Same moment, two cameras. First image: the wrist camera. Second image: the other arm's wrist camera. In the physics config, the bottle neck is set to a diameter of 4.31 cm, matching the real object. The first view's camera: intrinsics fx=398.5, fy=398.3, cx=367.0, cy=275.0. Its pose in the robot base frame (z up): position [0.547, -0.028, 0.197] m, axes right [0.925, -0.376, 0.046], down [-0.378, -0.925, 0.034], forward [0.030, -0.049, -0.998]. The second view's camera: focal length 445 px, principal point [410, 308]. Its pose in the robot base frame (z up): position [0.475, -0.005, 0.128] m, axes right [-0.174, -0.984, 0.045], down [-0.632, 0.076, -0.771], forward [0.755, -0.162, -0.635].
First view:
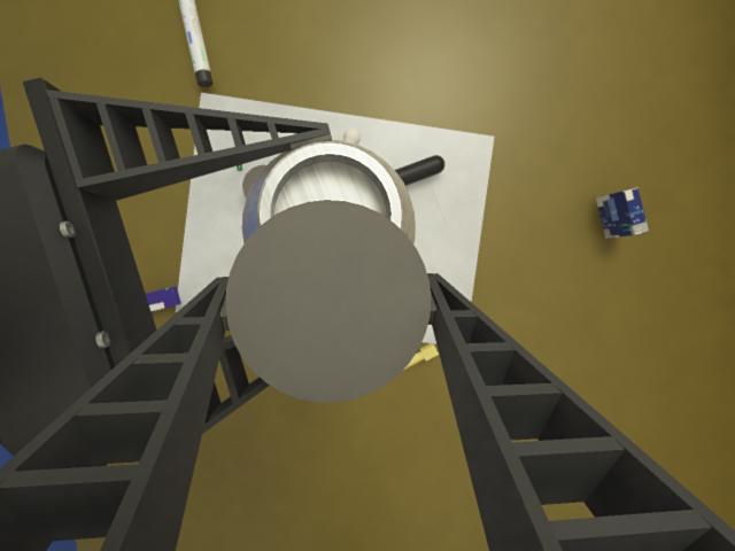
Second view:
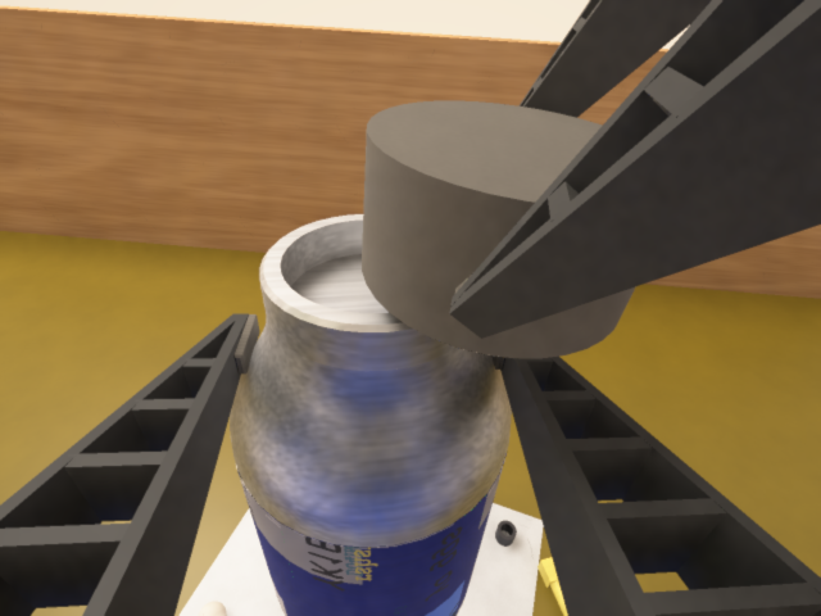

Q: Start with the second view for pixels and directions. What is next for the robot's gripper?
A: Swing the held cap's tail end 3° to the left, pivoting on its leading end. Shift the held cap 22.1 mm to the left and 3.3 mm further from the camera. Then slide it straight on.
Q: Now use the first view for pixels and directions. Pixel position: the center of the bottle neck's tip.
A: [331, 214]
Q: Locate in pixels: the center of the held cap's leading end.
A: [330, 291]
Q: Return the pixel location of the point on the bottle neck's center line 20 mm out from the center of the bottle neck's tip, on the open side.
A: [332, 203]
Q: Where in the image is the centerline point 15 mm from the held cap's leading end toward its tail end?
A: [330, 298]
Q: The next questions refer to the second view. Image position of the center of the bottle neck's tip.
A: [373, 258]
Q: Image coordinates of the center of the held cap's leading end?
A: [489, 270]
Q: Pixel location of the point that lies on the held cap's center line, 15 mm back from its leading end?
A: [507, 194]
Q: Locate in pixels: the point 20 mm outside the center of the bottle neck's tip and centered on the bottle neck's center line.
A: [373, 155]
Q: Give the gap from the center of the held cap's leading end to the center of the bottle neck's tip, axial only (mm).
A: 1.4 mm
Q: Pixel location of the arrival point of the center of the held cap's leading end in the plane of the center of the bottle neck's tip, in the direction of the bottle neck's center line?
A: [488, 277]
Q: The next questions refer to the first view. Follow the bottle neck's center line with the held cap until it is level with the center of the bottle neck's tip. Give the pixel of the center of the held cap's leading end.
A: [330, 290]
